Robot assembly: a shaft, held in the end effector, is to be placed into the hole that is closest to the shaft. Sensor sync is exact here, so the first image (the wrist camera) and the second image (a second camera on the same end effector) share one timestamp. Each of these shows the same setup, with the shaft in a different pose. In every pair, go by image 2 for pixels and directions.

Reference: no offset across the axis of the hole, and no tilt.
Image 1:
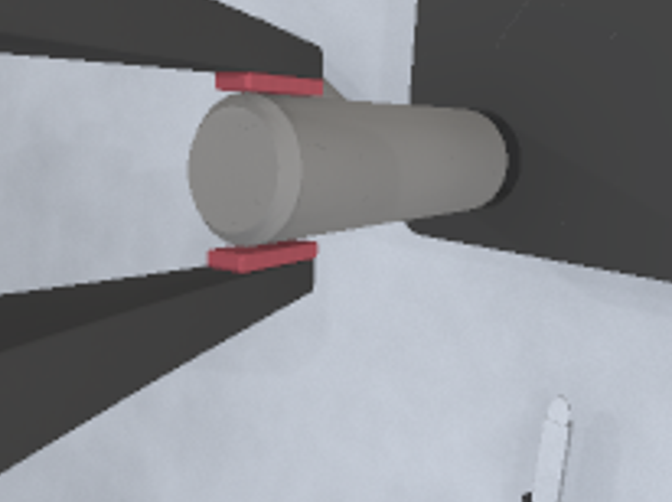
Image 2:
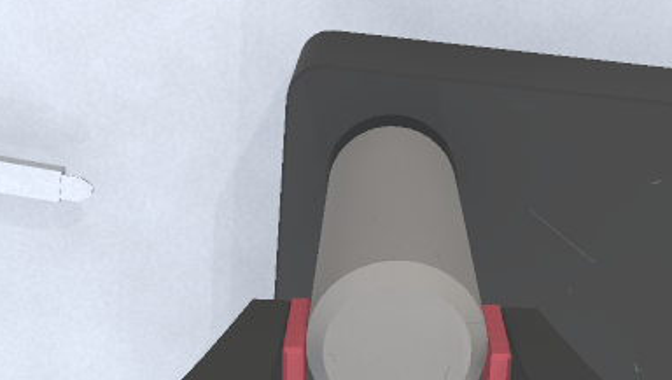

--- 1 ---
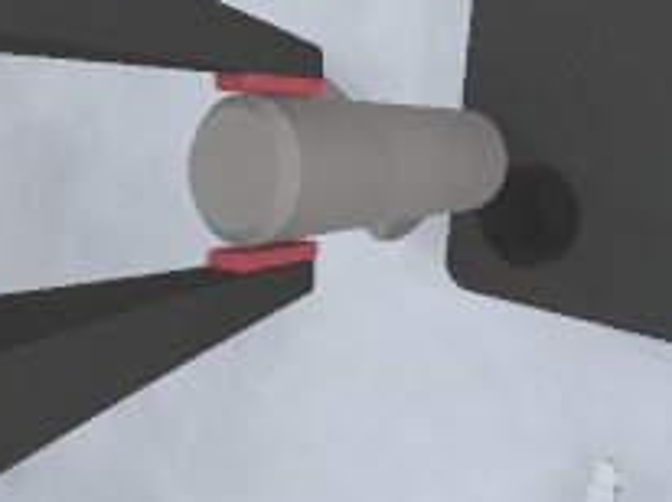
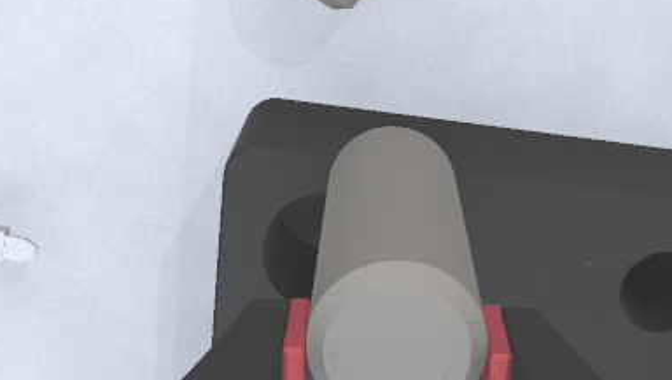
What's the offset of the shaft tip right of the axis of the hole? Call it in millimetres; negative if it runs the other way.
+10
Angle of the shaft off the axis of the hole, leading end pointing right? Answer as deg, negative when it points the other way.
0
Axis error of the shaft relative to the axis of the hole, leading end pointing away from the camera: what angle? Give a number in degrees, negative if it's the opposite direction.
0
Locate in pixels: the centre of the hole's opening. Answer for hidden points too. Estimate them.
(327, 255)
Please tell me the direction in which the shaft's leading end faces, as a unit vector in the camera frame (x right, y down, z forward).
[-0.08, -0.39, 0.92]

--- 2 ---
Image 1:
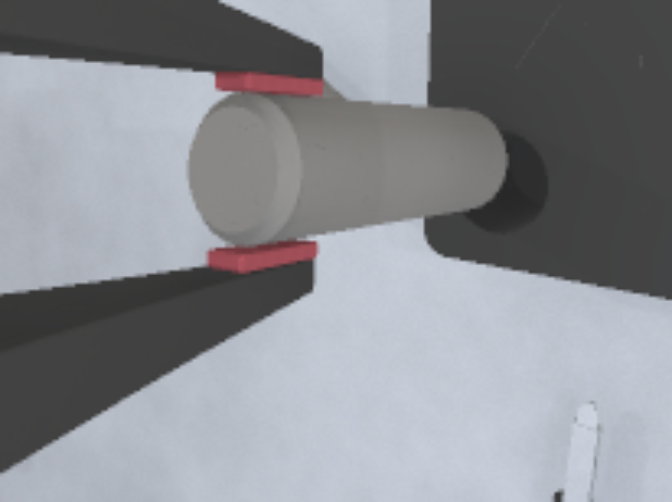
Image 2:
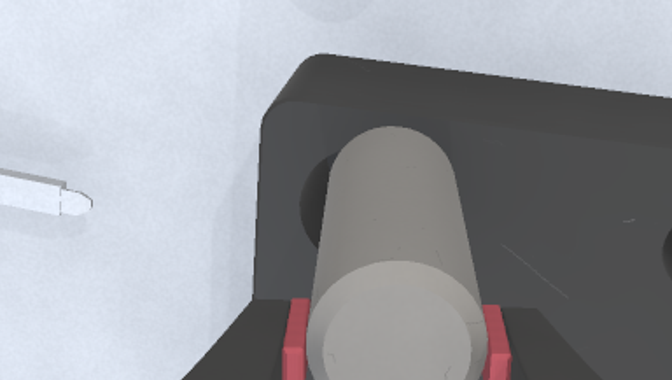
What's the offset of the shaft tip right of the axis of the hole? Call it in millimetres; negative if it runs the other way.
+3
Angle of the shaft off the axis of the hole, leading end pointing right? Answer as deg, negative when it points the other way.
-5
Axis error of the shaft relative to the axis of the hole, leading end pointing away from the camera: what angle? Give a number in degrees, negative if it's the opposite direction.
+3
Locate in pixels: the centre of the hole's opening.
(364, 210)
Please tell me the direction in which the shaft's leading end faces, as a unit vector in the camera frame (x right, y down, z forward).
[-0.08, -0.39, 0.92]
